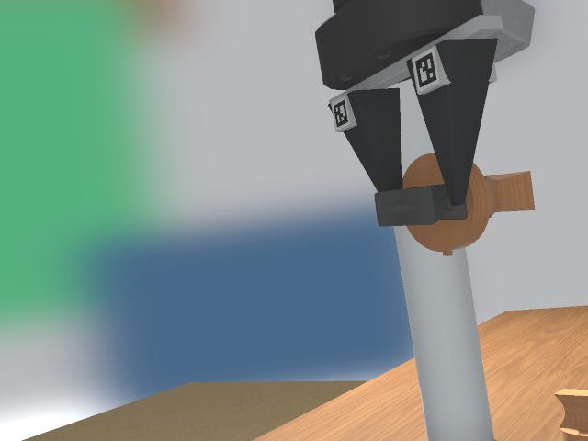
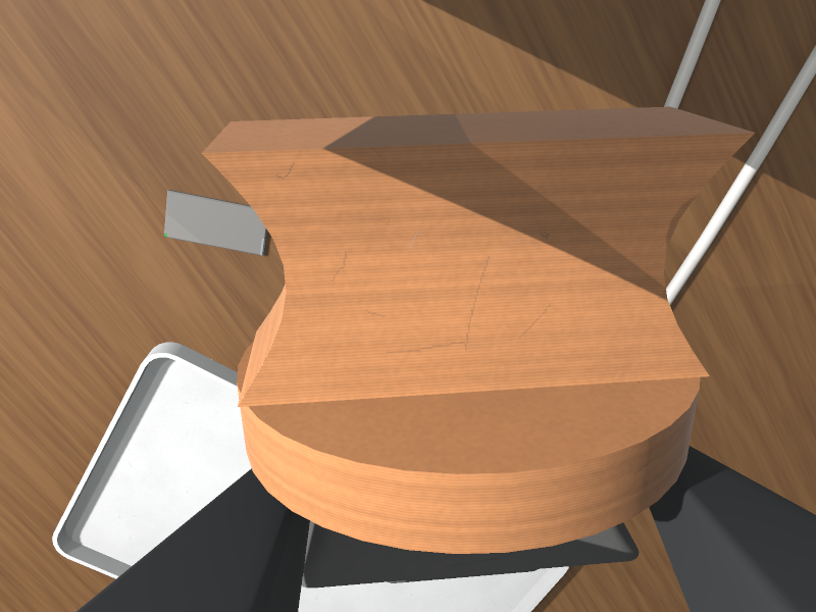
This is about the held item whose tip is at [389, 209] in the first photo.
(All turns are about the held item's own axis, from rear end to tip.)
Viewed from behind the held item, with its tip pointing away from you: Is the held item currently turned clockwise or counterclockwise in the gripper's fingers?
counterclockwise
